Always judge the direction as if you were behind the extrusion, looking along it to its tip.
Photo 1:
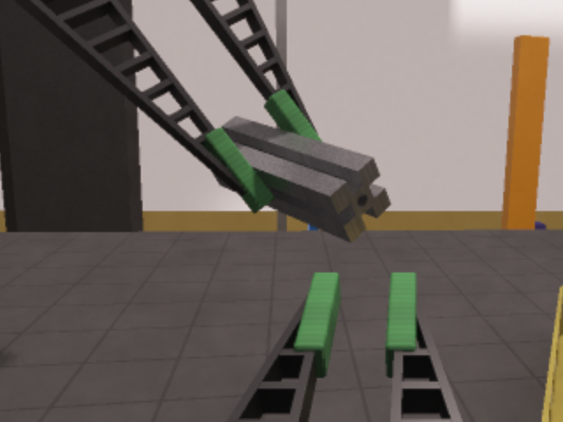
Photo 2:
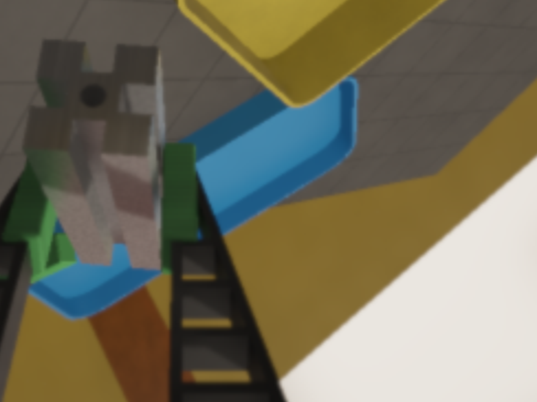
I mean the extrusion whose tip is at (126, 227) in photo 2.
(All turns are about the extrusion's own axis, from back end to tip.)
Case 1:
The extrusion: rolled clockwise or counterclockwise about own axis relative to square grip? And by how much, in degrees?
5° clockwise
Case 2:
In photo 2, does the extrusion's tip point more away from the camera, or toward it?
Away
